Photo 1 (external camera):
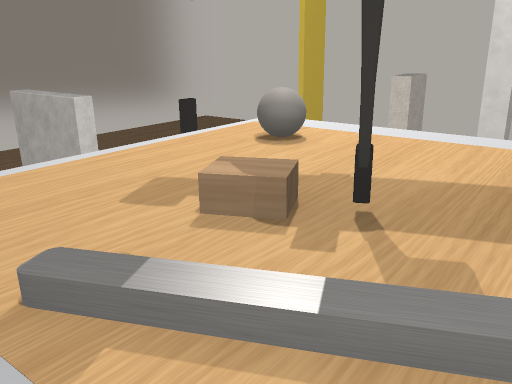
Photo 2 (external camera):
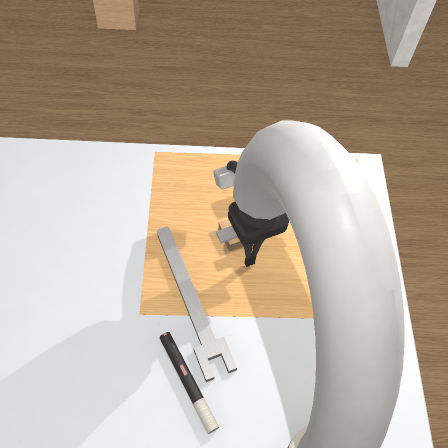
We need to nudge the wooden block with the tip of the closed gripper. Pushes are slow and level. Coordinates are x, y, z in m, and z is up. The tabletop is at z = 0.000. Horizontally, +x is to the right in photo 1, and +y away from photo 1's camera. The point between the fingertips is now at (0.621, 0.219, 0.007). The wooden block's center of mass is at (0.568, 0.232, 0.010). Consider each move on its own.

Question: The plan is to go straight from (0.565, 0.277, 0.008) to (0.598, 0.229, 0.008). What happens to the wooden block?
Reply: It slides, and turns clockwise by about 30° (seen from above).

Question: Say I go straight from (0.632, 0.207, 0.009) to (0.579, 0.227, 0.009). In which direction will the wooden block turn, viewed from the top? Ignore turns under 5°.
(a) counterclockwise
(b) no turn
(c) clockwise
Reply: b

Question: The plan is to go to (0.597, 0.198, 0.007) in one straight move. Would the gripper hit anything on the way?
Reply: No

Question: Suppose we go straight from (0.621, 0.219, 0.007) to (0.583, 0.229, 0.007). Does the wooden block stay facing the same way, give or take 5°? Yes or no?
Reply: Yes

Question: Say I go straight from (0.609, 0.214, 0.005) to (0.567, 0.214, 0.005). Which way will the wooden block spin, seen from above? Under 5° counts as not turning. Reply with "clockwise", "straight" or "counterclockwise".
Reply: clockwise

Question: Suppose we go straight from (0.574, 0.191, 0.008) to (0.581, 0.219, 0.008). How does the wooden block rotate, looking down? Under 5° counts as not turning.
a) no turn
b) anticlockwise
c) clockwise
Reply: b
